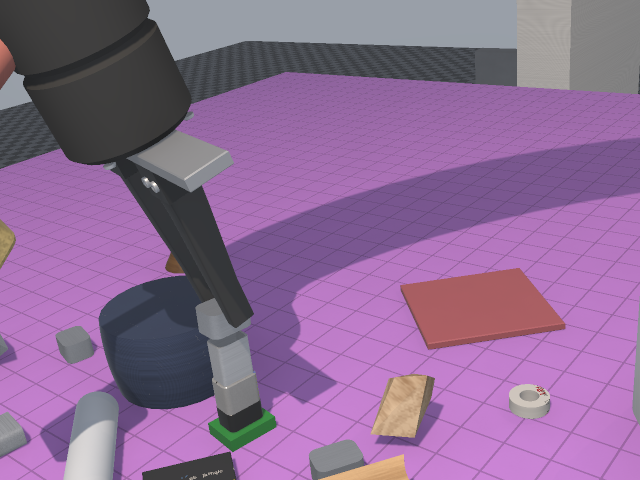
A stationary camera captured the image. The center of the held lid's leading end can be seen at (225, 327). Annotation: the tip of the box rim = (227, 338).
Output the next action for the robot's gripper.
Roll the held lid 3° clockwise, as seen from its back end. Then push it straight on.
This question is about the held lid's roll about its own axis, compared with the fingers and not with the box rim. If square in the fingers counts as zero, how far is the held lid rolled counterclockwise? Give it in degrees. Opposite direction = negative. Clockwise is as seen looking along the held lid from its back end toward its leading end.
6
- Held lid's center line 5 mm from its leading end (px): (223, 318)
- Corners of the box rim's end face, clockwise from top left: (205, 341), (235, 327), (248, 335), (218, 349)
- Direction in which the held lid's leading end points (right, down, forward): [0.08, 0.93, 0.37]
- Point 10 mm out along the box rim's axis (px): (224, 320)
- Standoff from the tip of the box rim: 6.0 mm
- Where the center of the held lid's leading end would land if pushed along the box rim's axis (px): (226, 337)
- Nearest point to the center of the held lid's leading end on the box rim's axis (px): (225, 327)
